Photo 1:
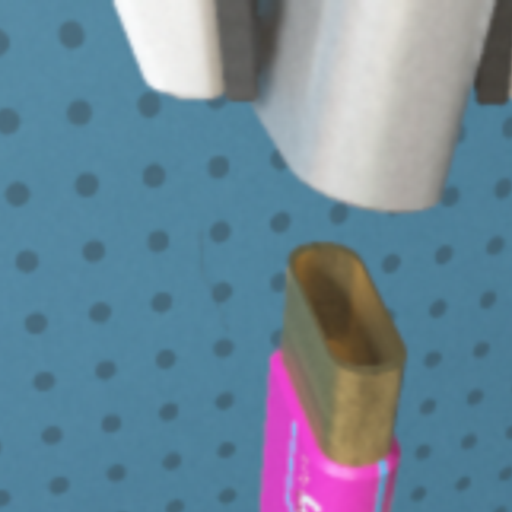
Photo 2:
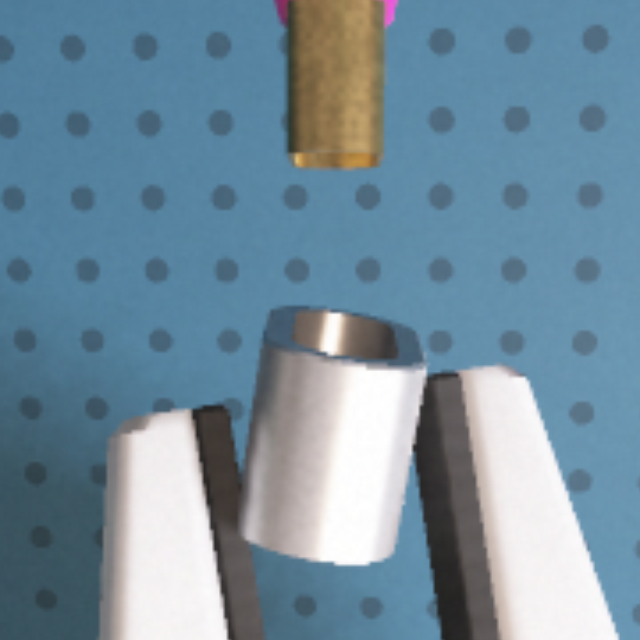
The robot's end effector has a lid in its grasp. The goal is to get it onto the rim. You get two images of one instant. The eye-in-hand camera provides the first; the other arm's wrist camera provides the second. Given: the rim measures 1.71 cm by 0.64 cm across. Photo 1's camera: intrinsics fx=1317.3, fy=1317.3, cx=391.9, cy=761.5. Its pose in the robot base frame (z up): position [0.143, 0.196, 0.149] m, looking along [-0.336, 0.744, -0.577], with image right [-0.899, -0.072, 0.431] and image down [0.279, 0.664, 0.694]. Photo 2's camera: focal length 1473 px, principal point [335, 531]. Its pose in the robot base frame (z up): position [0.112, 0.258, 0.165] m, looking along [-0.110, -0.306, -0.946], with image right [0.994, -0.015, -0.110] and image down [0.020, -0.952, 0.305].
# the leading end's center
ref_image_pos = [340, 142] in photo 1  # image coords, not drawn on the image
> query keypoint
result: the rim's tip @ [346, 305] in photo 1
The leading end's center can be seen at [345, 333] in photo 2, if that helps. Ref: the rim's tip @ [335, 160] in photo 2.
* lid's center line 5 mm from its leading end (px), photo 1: [355, 72]
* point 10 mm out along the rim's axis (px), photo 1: [359, 192]
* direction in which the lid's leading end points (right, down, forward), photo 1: [-0.24, 0.68, 0.69]
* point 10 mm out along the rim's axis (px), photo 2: [335, 306]
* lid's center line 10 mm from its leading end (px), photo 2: [324, 464]
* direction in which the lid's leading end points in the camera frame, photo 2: [0.16, -0.94, -0.29]
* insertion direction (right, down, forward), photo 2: [0.00, -0.98, -0.18]
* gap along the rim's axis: 12.1 mm
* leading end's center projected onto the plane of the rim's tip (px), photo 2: [345, 164]
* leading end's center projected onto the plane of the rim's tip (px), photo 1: [326, 281]
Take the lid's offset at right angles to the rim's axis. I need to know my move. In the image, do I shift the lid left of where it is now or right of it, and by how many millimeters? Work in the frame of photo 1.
Right of it, 1.8 mm
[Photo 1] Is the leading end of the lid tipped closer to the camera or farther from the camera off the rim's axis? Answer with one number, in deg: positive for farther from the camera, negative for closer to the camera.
-10
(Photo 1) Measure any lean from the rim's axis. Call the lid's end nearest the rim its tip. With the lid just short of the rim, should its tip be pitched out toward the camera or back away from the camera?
Back away from the camera
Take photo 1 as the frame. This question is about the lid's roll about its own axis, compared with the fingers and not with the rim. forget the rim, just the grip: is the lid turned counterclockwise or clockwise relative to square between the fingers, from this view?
counterclockwise
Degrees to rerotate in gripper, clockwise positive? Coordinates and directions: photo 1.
+19°
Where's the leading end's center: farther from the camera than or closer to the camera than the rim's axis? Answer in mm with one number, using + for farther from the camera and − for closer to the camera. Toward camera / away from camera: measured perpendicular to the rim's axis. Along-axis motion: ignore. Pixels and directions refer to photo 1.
2.7
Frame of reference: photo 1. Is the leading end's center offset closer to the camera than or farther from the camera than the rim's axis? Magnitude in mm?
2.7 mm farther
